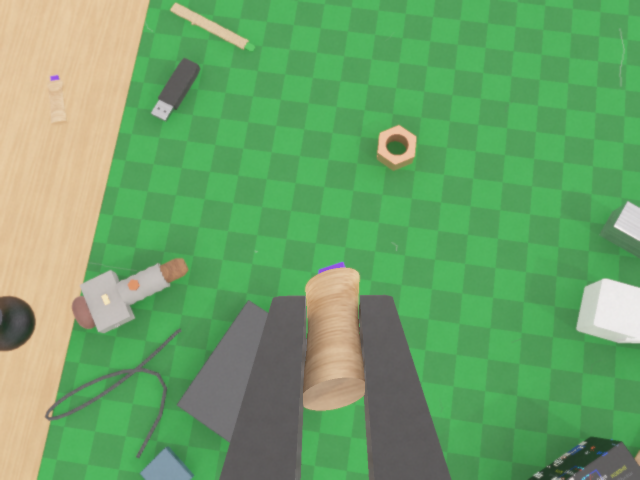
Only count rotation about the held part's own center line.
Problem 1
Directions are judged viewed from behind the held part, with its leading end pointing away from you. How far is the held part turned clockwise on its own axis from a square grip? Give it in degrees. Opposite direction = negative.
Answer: -21.1

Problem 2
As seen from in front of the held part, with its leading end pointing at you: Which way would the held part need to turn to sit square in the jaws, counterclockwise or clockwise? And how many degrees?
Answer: 21.1 deg counterclockwise

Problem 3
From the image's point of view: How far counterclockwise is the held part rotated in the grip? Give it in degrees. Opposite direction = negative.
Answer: +21.1

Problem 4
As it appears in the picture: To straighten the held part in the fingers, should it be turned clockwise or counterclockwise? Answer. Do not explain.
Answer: clockwise
